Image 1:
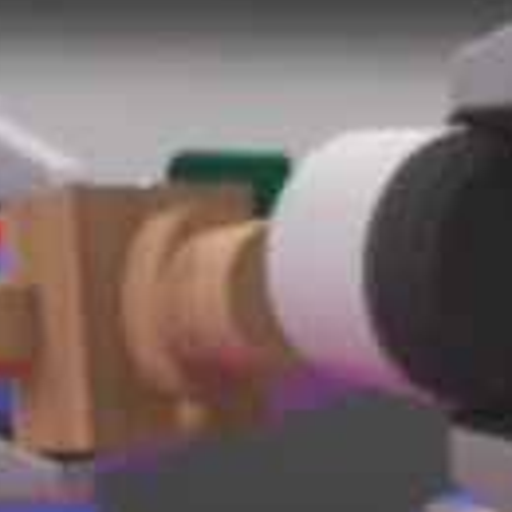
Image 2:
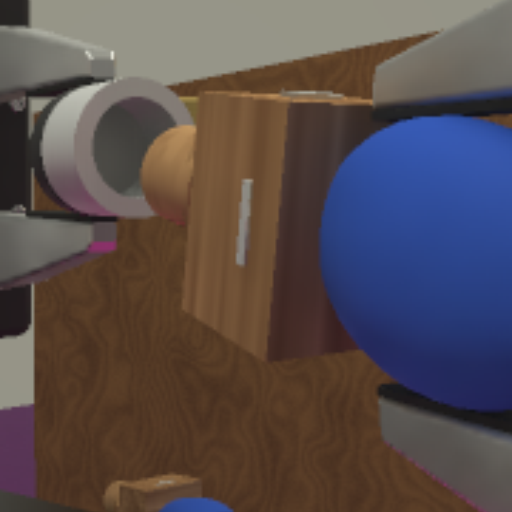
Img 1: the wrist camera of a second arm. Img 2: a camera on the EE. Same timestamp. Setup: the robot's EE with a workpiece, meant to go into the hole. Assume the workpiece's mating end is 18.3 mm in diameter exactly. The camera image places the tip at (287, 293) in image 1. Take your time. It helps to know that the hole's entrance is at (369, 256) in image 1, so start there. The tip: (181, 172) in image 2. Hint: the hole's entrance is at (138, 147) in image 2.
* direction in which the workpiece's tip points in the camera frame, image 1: [0.49, -0.17, -0.86]
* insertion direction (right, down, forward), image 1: [0.50, 0.00, -0.87]
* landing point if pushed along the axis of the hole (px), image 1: (349, 303)
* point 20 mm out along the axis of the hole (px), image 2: (191, 144)

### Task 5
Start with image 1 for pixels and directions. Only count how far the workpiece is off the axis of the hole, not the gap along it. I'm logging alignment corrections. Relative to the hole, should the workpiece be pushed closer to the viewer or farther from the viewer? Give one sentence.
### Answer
It should be pushed farther from the viewer.

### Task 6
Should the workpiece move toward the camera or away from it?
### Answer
away
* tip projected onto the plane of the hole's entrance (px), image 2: (150, 173)
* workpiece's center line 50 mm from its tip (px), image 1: (98, 319)

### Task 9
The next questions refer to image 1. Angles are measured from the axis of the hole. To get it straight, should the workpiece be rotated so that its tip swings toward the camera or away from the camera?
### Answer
Away from the camera

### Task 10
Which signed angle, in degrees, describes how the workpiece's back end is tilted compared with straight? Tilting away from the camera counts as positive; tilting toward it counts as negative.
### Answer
+2°
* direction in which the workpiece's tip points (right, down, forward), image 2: [-0.50, -0.13, 0.86]
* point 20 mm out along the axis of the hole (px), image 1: (266, 245)
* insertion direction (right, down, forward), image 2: [-0.51, 0.04, 0.86]

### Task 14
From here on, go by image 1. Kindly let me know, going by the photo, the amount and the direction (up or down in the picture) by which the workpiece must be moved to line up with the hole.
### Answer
Up, 5.5 mm

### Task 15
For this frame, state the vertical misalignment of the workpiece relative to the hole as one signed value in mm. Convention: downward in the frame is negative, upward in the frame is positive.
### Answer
-5.5 mm

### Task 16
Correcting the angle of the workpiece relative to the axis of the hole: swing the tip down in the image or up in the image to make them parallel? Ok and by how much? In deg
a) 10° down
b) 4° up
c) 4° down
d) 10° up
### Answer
a

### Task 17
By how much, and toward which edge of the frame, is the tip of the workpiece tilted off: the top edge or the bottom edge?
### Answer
10° toward the top edge
